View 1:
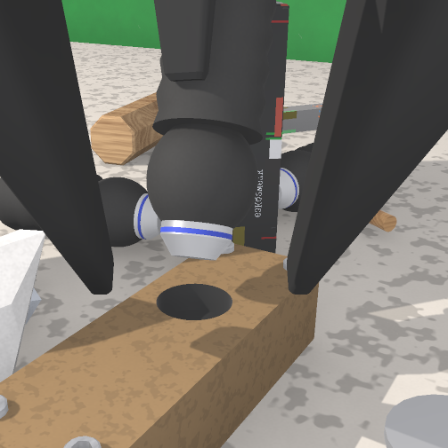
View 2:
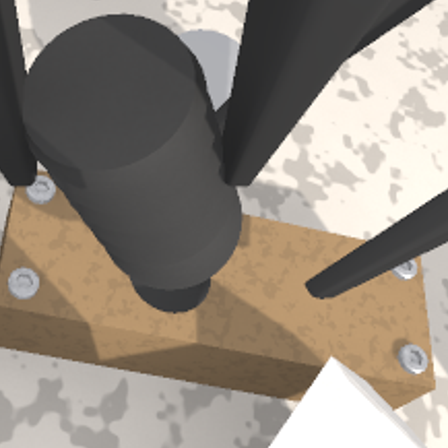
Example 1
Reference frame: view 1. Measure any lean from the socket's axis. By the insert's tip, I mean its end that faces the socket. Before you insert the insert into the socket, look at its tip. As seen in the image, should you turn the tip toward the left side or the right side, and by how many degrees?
The right side, 6 degrees
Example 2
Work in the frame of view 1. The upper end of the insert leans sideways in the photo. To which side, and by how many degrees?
Right, 6°
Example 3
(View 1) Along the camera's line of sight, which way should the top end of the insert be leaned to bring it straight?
Toward the camera
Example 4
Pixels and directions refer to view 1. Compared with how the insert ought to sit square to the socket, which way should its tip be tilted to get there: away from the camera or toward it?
Away from the camera
